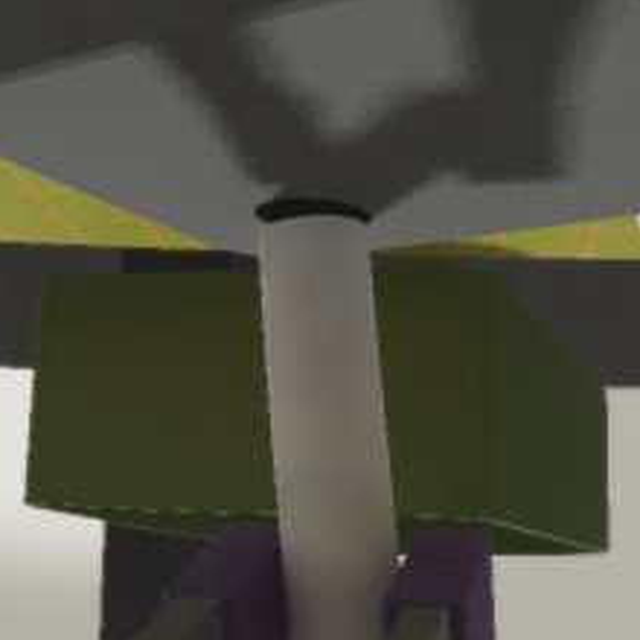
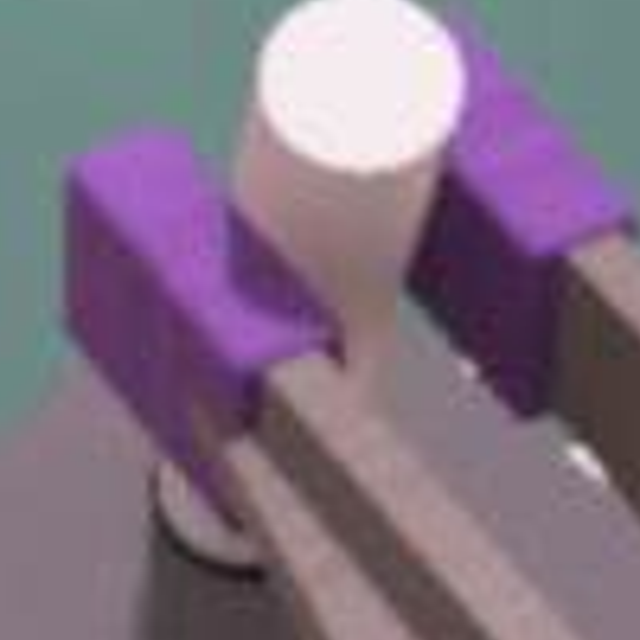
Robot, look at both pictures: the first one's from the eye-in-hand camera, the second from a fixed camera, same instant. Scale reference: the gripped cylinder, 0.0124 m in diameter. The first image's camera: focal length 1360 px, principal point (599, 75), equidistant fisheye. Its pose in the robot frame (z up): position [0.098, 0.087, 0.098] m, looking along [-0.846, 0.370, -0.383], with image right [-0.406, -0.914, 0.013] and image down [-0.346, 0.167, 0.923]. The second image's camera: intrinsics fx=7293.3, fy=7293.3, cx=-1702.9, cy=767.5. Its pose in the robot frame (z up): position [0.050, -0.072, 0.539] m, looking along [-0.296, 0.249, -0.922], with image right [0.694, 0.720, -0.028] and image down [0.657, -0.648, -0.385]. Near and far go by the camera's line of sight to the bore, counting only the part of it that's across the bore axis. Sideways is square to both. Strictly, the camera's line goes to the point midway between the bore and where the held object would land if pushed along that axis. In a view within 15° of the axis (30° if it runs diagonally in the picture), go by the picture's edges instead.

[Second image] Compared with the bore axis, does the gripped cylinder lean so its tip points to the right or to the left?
Right

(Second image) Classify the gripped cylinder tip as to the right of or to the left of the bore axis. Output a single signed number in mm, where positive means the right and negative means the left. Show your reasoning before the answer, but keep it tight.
Tip at (246, 484), bore at (243, 497)
Gap along the axis ≈ 1.9 mm
Pushed straight in, it lands at (240, 495)
Its miss has a component of 3.1 px to the left
Scale that way ≈ 14.12 px/mm
Offset = 3.1 / 14.12 = 0.2 mm
So: -0.2

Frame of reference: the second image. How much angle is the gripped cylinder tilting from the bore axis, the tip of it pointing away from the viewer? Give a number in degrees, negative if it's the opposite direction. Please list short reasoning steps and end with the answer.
Tip at (246, 484)
50 mm back along its center line: (327, 195)
If it were straight, that would be at (411, 165)
The difference has a component of 60.6 px toward the viewer
At about 13.33 px/mm, that's 60.6 / 13.33 = 4.5 mm
Its rear end leans asin(4.5 / 50) = 5° that way, so its tip points away from the viewer
So: 5
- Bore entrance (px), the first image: (312, 215)
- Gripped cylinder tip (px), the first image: (312, 232)
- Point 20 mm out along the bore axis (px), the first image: (304, 392)
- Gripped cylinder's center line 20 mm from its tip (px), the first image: (326, 408)
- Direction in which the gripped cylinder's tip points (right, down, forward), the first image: [-0.13, -0.92, 0.38]
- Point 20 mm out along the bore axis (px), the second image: (305, 377)
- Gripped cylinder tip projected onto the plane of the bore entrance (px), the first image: (313, 216)
